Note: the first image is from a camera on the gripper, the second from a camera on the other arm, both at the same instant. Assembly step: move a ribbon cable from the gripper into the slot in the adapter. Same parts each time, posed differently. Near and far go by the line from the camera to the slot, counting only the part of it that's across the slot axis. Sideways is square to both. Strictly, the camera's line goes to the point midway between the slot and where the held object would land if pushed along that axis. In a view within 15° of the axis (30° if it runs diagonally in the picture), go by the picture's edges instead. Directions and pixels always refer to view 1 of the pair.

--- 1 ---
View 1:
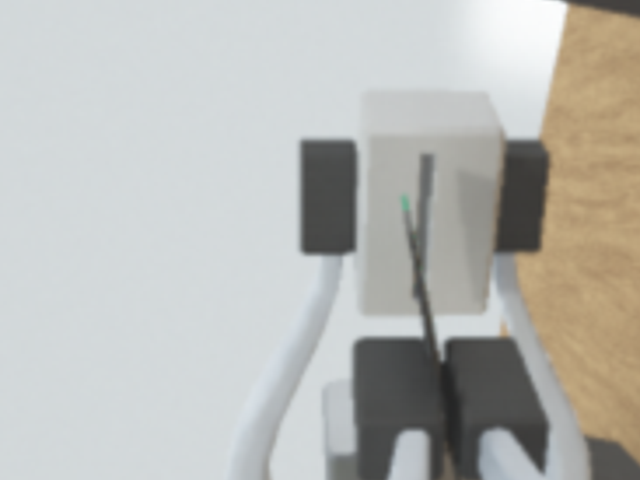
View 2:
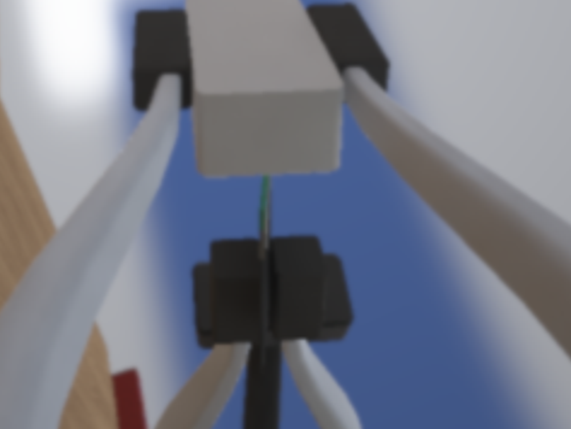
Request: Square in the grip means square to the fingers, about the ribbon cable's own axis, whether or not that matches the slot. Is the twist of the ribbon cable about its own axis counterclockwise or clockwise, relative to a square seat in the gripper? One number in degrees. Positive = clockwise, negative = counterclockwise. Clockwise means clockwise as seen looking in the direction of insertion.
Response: -13

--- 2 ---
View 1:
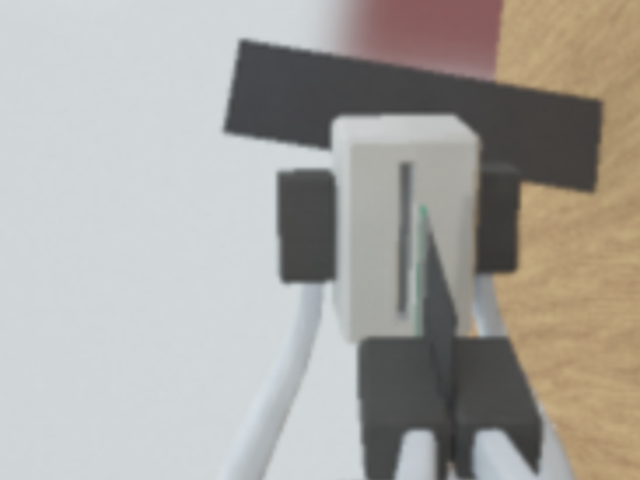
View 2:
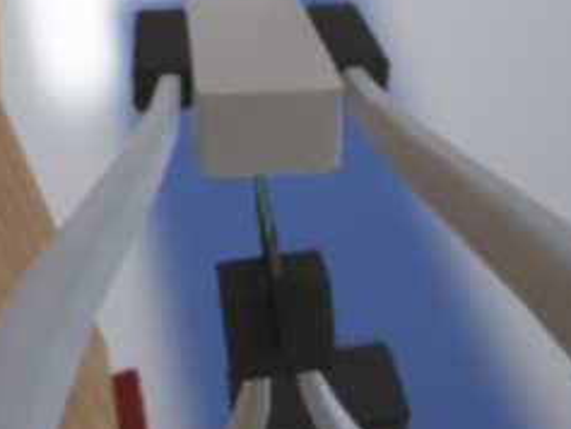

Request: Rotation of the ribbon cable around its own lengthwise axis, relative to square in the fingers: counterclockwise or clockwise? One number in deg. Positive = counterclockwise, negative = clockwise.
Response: 0

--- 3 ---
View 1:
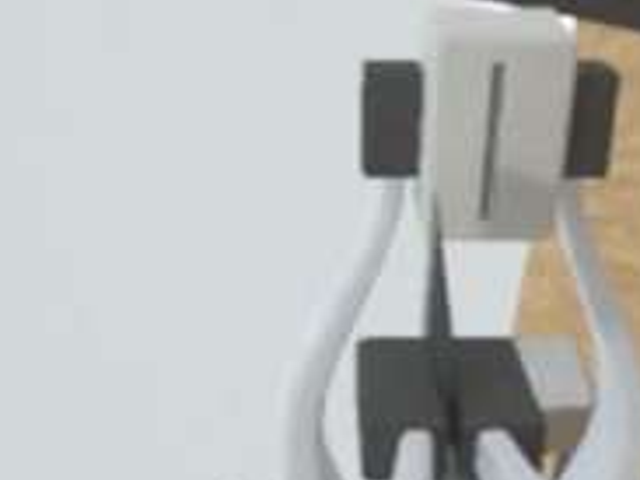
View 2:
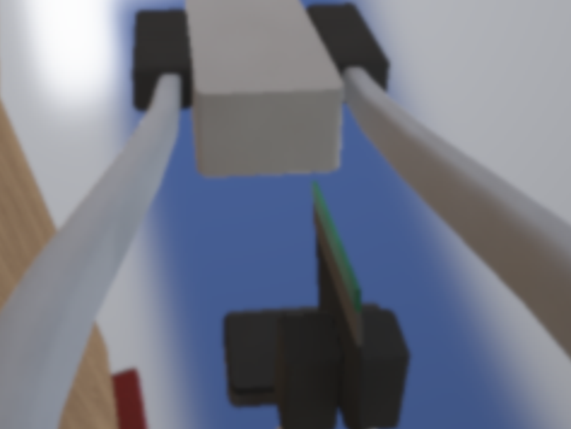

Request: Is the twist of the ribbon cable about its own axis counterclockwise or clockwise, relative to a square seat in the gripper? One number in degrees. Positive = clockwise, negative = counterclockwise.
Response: 0

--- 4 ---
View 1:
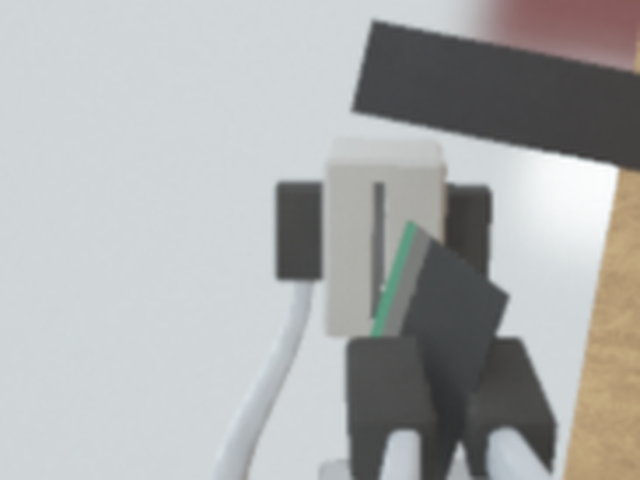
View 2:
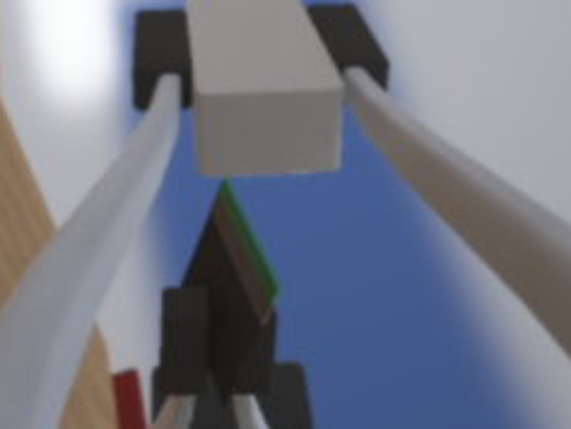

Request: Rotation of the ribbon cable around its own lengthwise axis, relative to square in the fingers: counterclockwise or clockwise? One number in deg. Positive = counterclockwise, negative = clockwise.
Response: -18
